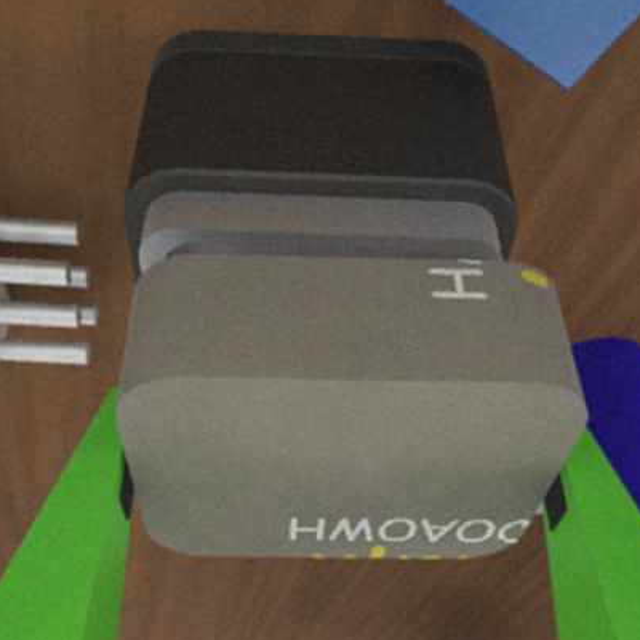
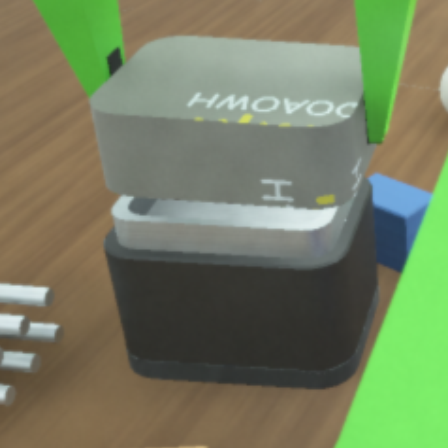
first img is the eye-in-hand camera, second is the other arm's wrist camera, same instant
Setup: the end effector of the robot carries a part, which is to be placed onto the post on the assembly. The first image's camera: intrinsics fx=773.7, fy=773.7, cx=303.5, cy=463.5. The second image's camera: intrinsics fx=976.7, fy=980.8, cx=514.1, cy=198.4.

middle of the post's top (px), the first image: [316, 332]
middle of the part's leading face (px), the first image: [338, 370]
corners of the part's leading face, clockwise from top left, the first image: [124, 250], [574, 261], [490, 455], [164, 450]
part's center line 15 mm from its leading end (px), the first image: [342, 448]
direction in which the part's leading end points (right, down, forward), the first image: [-0.01, -0.84, 0.55]
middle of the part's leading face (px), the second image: [250, 155]
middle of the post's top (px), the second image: [240, 182]
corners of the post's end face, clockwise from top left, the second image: [166, 140], [361, 150], [326, 231], [102, 218]
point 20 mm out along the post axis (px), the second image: [231, 111]
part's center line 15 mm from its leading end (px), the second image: [244, 101]
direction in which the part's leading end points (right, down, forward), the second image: [-0.04, 0.86, 0.51]
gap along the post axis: 7.9 mm
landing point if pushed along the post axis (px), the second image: [254, 183]
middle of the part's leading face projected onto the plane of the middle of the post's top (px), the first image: [338, 333]

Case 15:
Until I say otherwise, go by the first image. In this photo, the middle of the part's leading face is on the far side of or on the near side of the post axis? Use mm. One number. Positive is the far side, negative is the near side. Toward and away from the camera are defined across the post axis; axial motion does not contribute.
+0.2

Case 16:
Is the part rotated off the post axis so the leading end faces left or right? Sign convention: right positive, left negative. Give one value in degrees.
-1

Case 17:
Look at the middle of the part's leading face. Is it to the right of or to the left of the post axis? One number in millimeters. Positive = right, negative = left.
+3.5

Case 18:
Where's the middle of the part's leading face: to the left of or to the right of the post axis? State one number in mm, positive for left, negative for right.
-3.5

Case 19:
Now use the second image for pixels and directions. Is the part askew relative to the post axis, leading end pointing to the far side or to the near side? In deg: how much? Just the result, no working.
0°

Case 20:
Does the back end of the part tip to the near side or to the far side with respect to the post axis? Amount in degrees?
0°

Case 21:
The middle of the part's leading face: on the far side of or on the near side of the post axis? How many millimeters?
near side, 1.2 mm

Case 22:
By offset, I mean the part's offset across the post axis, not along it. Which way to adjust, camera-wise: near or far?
Far.
